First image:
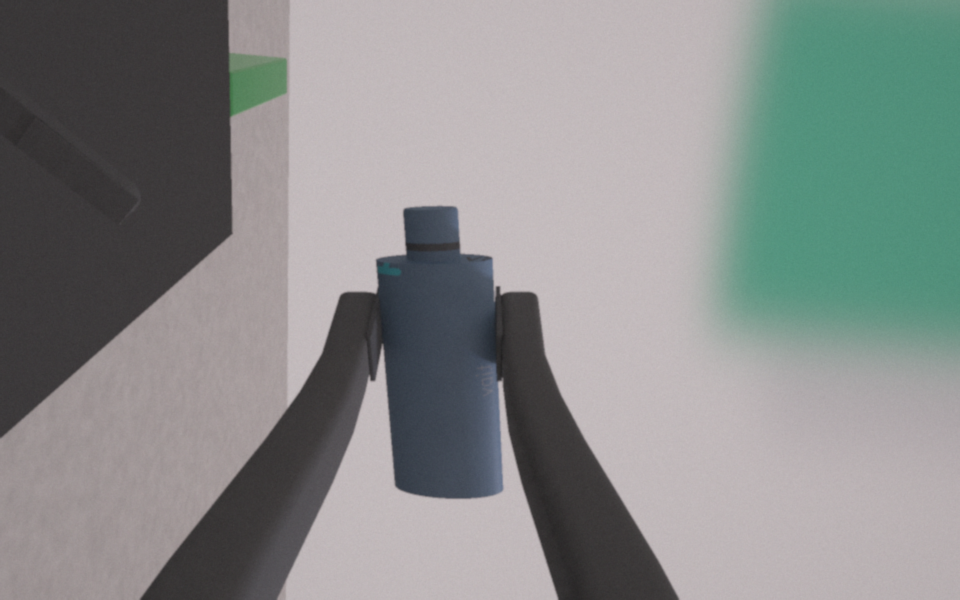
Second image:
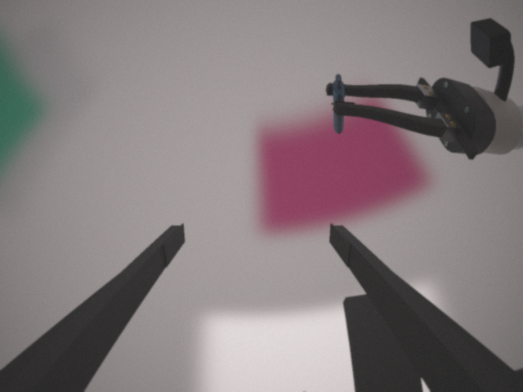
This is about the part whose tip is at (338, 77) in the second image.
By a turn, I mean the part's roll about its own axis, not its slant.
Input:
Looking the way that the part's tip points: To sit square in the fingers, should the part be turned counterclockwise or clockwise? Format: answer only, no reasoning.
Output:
clockwise
